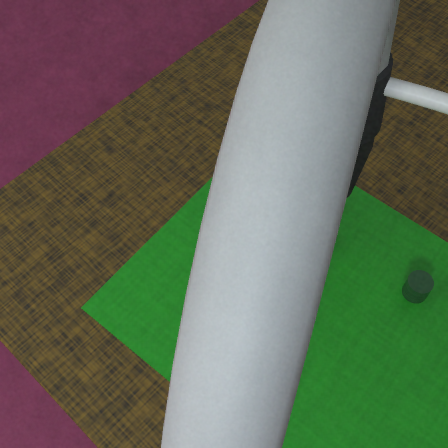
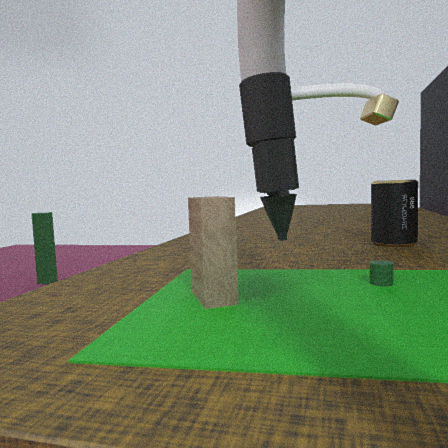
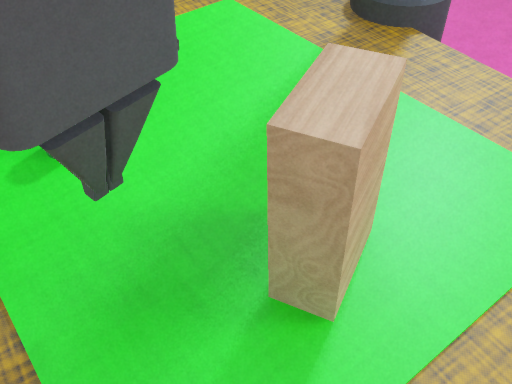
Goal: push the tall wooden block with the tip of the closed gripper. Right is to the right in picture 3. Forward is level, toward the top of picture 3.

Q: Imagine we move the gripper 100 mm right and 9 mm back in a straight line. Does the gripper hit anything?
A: Yes.
